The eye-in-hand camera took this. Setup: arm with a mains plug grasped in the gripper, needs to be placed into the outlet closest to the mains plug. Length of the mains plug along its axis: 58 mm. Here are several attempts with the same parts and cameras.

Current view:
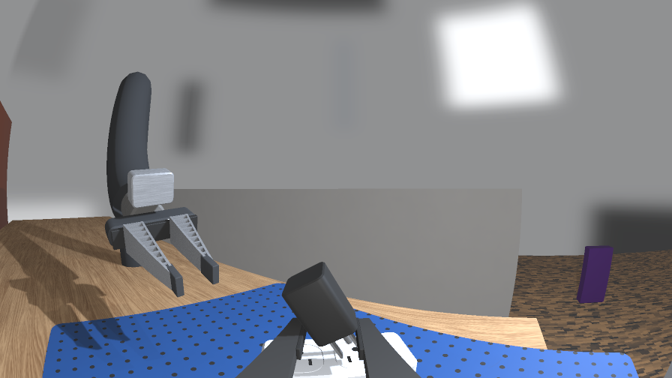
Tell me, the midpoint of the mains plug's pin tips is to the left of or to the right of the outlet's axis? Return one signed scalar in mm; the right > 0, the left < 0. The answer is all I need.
-4
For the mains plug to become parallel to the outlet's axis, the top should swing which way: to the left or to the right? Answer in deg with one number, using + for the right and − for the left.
+28
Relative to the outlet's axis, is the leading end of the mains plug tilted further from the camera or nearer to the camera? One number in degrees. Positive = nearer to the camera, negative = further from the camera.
-7
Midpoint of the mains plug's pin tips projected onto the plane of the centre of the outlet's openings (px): [350, 354]

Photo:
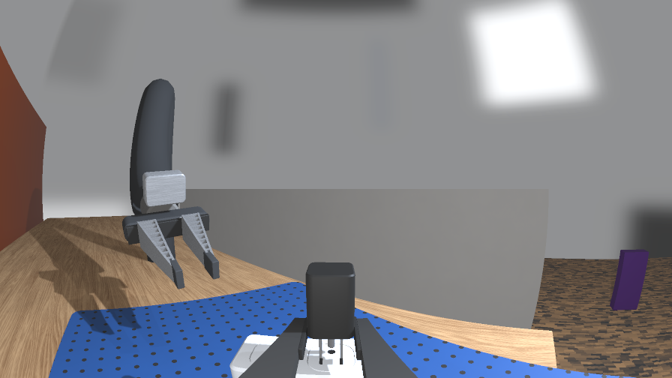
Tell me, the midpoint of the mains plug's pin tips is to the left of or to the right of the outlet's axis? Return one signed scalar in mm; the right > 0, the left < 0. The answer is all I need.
0
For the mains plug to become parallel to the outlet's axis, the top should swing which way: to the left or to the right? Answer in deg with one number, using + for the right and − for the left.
0
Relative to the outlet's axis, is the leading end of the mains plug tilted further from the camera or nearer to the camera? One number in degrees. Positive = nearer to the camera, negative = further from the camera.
0
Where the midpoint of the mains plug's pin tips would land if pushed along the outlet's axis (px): [331, 356]

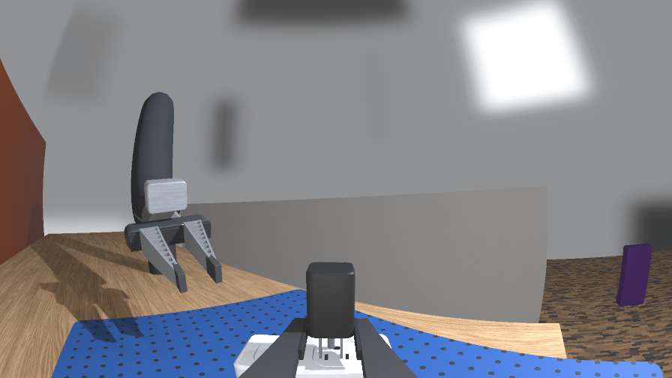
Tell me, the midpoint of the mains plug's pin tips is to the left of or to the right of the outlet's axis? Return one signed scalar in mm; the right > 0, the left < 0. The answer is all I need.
-4
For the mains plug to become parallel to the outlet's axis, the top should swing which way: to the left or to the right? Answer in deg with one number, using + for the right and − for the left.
-2
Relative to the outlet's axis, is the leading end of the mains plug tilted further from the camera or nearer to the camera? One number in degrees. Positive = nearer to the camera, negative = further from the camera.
0
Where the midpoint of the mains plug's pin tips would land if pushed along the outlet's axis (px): [331, 352]
